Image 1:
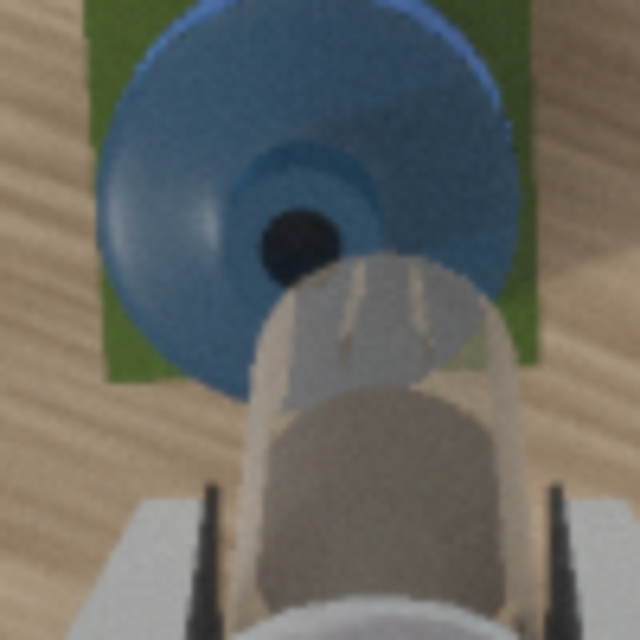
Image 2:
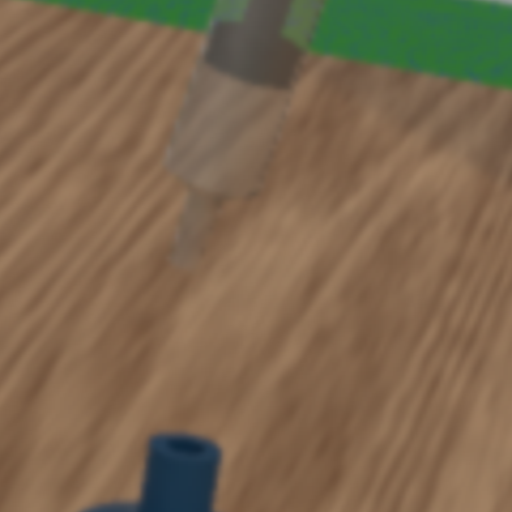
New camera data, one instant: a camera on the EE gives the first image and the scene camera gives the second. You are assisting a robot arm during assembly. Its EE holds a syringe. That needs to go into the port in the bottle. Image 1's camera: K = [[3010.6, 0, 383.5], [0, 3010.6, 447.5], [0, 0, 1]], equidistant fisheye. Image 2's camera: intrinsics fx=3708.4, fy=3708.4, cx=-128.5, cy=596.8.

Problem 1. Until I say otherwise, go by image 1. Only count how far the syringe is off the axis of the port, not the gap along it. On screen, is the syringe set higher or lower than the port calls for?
higher
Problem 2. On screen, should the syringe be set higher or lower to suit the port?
lower
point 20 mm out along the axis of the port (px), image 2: [203, 332]
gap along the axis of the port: 29 mm
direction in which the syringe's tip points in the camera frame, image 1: [0.00, -0.42, 0.91]
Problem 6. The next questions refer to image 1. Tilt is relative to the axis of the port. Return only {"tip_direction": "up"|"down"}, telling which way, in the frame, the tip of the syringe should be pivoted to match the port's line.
{"tip_direction": "down"}
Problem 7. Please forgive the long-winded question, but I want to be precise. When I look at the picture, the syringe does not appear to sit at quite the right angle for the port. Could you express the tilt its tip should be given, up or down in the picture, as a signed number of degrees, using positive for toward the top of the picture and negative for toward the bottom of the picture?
-9°
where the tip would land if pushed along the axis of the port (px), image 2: [156, 430]
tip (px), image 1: [385, 284]
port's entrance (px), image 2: [185, 446]
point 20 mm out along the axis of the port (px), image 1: [293, 308]
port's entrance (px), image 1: [301, 250]
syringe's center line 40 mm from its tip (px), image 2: [259, 33]
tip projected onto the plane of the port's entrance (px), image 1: [385, 201]
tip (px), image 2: [182, 265]
